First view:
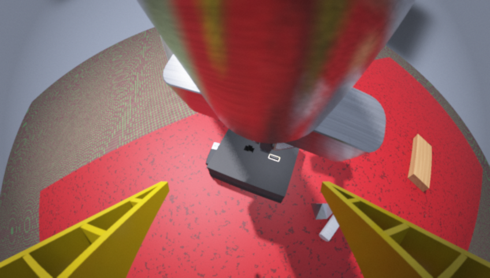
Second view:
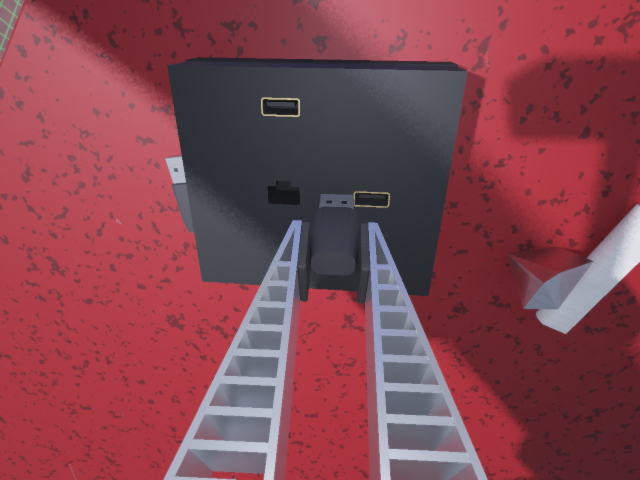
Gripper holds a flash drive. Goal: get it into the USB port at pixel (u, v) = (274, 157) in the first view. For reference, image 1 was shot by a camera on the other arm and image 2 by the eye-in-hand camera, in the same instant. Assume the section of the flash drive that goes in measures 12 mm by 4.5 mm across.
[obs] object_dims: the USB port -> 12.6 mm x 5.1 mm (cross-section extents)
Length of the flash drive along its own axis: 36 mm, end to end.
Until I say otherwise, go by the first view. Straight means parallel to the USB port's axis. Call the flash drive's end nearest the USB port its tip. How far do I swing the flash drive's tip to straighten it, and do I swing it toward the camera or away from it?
9°, toward the camera
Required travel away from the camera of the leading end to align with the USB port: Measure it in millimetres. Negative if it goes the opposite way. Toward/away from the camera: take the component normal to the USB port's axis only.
-3.5
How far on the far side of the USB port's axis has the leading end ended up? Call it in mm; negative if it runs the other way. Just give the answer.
3.5
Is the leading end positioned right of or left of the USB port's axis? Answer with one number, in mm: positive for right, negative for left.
-12.3
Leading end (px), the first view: [265, 150]
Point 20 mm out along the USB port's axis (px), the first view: [276, 149]
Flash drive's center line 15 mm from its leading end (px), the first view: [266, 146]
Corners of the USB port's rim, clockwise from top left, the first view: [270, 154], [279, 157], [278, 161], [268, 157]
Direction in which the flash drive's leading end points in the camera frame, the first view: [0.04, 0.43, 0.90]
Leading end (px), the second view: [337, 199]
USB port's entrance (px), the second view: [371, 199]
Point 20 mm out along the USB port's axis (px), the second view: [372, 222]
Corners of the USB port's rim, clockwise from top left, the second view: [355, 192], [388, 193], [387, 206], [354, 204]
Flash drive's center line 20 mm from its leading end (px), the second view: [335, 231]
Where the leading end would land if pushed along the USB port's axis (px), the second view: [338, 193]
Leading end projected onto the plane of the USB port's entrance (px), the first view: [265, 153]
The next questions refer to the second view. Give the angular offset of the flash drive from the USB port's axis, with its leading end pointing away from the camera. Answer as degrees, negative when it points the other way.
-9
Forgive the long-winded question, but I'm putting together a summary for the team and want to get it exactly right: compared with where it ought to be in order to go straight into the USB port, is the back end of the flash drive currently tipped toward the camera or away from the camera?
Away
